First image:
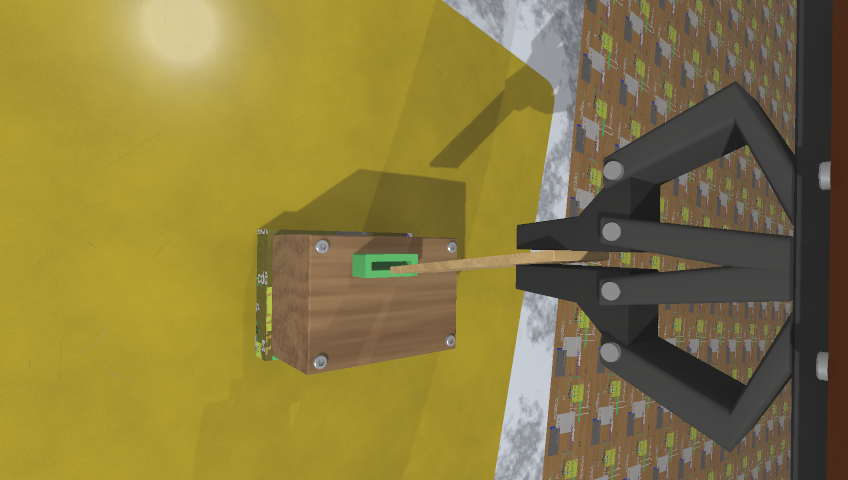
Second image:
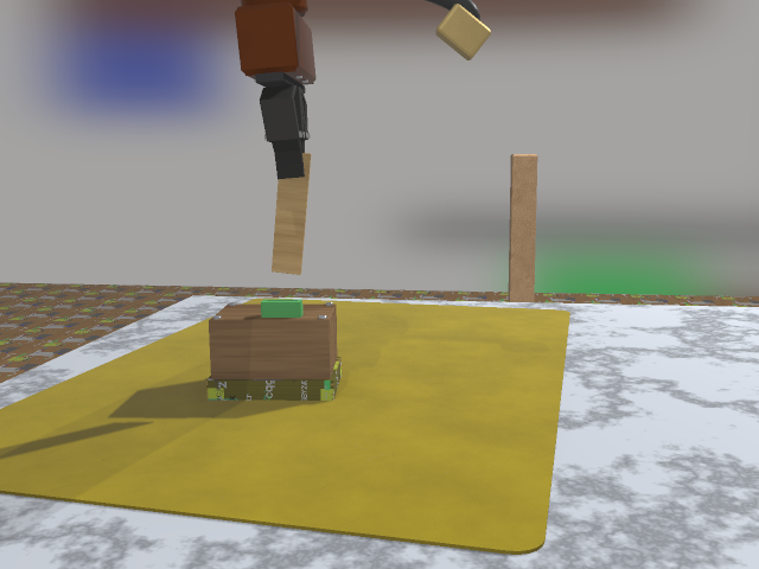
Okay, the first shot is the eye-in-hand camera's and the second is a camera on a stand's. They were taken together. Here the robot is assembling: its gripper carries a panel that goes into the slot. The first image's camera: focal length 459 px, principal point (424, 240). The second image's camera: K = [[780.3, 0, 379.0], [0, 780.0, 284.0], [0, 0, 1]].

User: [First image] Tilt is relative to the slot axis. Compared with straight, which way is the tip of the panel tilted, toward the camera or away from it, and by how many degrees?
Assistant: Away from the camera, 7°
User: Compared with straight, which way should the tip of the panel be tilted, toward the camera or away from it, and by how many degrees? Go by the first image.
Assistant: Toward the camera, 7°
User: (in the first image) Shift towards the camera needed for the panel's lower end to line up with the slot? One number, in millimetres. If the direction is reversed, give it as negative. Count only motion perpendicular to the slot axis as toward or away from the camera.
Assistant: -4
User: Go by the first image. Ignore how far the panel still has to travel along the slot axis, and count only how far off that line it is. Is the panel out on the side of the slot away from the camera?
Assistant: No
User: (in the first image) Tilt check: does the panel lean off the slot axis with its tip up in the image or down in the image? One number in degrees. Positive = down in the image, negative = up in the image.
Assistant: +5
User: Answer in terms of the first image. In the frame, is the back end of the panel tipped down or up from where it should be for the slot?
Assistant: up
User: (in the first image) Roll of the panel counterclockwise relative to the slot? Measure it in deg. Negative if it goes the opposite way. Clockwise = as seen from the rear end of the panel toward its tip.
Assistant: 0
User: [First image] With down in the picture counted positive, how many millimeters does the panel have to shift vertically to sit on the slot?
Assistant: -1 mm
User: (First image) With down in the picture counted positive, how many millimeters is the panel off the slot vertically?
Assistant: 1 mm
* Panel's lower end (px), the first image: (412, 269)
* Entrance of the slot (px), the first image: (392, 265)
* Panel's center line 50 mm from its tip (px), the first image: (483, 263)
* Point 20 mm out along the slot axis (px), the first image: (417, 267)
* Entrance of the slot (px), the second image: (281, 300)
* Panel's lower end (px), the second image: (286, 273)
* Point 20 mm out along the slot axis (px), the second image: (281, 275)
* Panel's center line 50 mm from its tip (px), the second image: (291, 209)
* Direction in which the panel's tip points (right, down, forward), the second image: [-0.11, 0.96, 0.27]
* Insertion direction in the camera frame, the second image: [0.01, 0.99, 0.16]
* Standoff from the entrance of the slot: 22 mm
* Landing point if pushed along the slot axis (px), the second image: (287, 300)
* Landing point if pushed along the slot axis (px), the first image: (385, 267)
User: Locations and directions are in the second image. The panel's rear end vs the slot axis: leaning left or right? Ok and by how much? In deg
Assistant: Right, 6°
